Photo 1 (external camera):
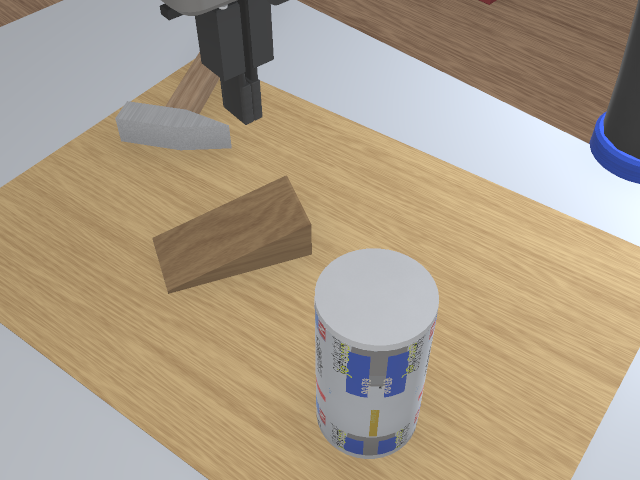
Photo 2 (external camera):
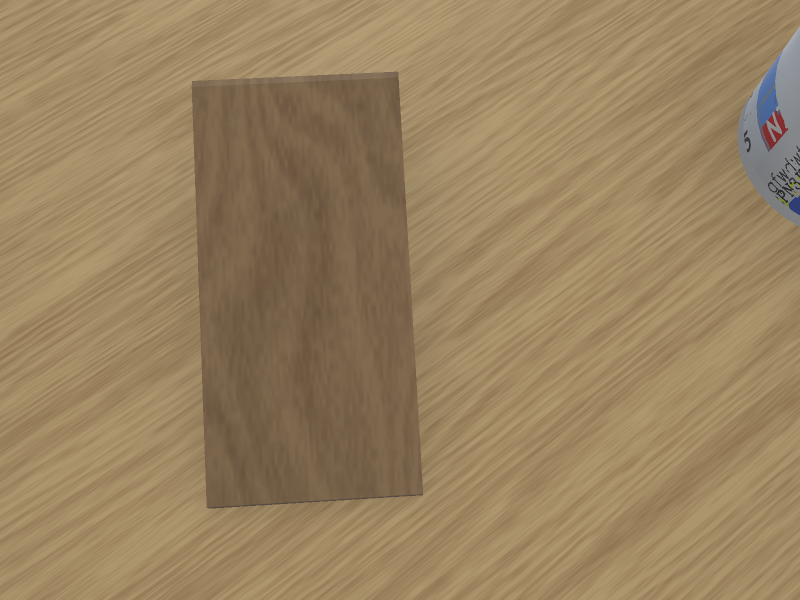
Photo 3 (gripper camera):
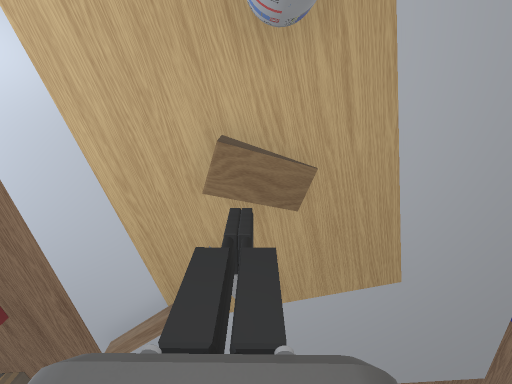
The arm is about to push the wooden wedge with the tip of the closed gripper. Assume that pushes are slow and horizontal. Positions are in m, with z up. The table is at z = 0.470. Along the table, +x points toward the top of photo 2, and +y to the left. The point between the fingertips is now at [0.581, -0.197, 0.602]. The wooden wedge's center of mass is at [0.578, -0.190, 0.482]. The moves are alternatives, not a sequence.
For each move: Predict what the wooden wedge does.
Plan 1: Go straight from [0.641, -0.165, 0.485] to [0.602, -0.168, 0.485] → It slides, and turns counterclockwise by about 15° (seen from above).
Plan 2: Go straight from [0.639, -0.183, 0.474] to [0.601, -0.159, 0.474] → It slides, and turns counterclockwise by about 25° (seen from above).
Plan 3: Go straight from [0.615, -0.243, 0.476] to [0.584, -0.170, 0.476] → It slides, and turns counterclockwise by about 40° (seen from above).
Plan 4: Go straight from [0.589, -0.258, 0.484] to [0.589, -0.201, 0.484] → It slides, and turns counterclockwise by about 20° (seen from above).
